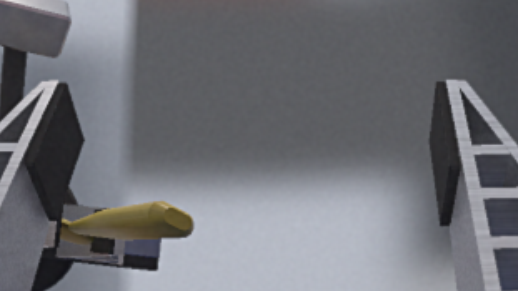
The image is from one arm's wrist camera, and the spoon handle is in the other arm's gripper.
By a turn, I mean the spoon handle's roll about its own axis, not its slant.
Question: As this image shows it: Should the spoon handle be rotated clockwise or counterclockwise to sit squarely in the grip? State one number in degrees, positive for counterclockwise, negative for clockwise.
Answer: 18
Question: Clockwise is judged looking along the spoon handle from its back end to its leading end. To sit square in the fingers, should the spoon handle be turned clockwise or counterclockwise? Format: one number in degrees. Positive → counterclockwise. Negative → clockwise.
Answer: -18
